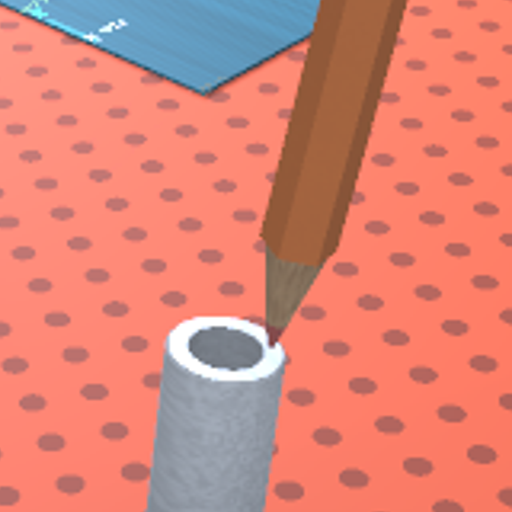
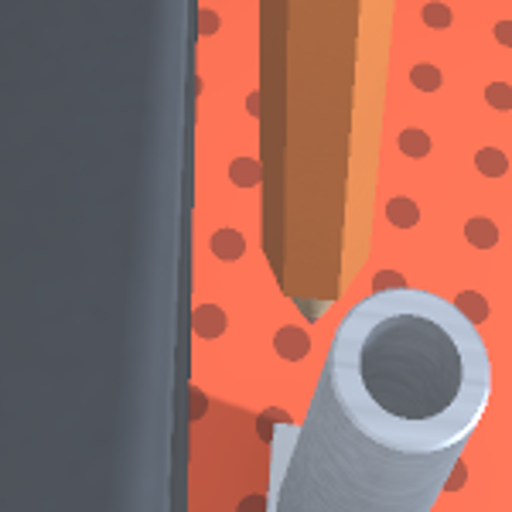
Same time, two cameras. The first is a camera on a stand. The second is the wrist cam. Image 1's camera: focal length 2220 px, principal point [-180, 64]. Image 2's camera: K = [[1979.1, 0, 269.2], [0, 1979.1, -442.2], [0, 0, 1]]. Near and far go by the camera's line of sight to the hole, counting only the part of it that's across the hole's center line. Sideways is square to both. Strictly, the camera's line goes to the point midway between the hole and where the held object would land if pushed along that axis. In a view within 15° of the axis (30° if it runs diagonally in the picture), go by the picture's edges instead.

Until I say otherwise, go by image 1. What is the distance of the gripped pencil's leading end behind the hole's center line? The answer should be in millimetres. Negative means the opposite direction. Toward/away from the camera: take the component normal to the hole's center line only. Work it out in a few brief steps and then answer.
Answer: Image 1: leading end at [270, 345], hole at [225, 348]
Image 2: leading end at [311, 318], hole at [410, 366]
Let g be the gap along the axis, d the offset away from image 1's camera, and s the offset to the right in image 1
s ≈ 5.1 mm
In image 1 it looks 1.0 mm out along the axis: 0.83 g + 0.56 d - 0.01 s = 1.0
In image 2 it looks -9.3 mm across the axis (right is positive): 0.98 d - 0.2 s = -9.3
Solving: g = 7.0 mm, d = -8.4 mm
Answer: -8.4

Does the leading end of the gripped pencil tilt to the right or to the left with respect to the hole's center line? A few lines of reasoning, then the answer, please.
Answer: Leading end at [270, 345]
30 mm back along its center line: [327, 134]
If it were straight, that would be at [301, 121]
The difference has a component of 27.0 px to the right
At about 9.32 px/mm, that's 27.0 / 9.32 = 2.9 mm
Its tail end leans asin(2.9 / 30) = 6° that way, so its leading end points to the left
Answer: Left

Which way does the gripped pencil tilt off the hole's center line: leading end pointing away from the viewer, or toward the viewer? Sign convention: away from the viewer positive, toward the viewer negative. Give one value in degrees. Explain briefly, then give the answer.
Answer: Leading end at [270, 345]
30 mm back along its center line: [327, 134]
If it were straight, that would be at [301, 121]
The difference has a component of 8.6 px toward the viewer
At about 4.29 px/mm, that's 8.6 / 4.29 = 2.0 mm
Its tail end leans asin(2.0 / 30) = 4° that way, so its leading end points away from the viewer
Answer: 4
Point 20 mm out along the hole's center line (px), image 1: [243, 207]
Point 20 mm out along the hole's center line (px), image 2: [451, 275]
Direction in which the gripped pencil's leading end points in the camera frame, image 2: [0.00, 0.65, 0.76]
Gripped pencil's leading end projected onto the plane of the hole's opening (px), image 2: [301, 349]
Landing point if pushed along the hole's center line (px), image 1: [263, 394]
